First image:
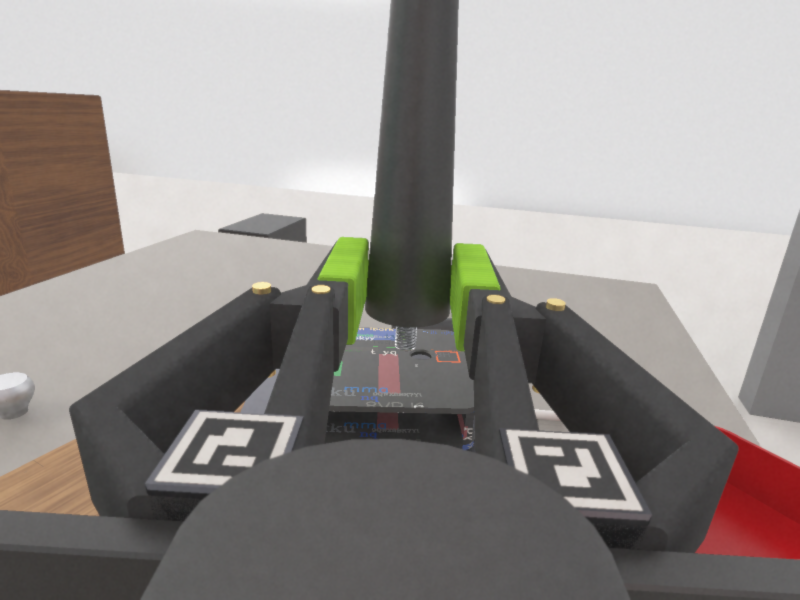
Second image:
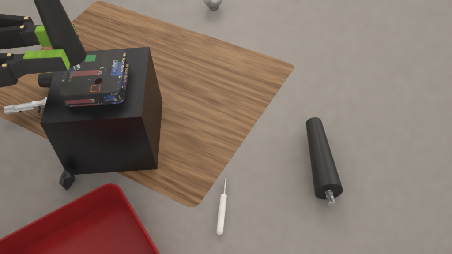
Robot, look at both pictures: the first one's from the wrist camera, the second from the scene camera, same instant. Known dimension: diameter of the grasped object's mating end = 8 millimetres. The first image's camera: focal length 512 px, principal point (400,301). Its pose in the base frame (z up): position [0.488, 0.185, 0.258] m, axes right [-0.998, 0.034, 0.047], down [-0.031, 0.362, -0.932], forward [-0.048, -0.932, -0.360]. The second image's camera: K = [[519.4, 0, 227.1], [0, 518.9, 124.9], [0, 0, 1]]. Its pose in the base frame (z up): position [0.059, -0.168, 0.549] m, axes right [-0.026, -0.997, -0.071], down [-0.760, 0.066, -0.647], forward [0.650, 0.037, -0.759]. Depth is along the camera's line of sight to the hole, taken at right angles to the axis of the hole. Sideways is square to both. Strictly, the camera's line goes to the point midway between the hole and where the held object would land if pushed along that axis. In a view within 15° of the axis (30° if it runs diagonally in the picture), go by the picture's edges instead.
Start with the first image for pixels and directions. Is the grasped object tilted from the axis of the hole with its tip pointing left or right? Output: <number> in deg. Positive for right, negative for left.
0

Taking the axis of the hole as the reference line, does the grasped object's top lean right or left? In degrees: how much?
0°

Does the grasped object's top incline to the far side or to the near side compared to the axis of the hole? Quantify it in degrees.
2° to the near side

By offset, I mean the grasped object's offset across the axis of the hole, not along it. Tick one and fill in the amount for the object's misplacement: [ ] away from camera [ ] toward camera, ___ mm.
Toward camera, 21.4 mm
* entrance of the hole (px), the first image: (421,354)
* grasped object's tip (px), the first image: (405,346)
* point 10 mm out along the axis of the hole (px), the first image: (422,333)
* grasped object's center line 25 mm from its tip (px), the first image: (408,284)
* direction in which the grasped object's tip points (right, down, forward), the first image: [-0.05, 0.92, 0.39]
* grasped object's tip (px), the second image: (76,67)
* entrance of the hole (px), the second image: (98,80)
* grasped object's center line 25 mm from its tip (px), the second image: (69,50)
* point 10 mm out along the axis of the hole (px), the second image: (95,74)
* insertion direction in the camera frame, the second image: [0.07, 0.65, 0.76]
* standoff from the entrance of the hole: 13.8 mm
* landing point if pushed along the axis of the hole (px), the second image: (80,76)
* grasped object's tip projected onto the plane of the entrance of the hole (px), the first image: (403,378)

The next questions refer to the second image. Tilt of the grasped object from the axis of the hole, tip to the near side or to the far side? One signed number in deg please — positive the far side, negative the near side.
-1

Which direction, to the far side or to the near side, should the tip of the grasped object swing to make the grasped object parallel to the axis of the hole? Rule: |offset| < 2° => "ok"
ok
